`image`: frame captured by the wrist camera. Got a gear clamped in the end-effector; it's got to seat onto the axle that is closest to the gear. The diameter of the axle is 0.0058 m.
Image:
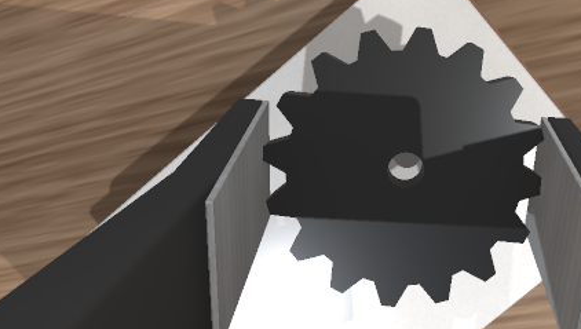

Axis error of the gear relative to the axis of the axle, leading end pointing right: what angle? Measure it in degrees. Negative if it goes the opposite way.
-2
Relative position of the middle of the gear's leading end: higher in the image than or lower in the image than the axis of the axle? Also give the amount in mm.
higher, 1 mm
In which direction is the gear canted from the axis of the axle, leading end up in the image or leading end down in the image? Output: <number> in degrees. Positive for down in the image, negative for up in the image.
1
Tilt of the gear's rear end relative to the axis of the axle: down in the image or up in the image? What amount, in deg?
up, 1°
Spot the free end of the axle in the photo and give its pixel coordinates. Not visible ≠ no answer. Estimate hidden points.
[406, 154]
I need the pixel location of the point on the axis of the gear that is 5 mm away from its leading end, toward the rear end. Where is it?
[405, 167]
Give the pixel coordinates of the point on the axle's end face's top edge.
[406, 140]
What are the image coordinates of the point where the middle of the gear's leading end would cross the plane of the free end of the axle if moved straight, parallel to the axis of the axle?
[406, 151]
